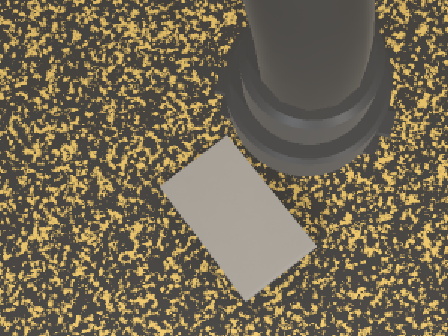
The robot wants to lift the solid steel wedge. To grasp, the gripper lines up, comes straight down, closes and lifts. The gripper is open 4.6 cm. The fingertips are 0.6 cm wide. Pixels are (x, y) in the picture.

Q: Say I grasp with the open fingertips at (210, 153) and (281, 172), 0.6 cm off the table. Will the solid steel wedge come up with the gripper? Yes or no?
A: No
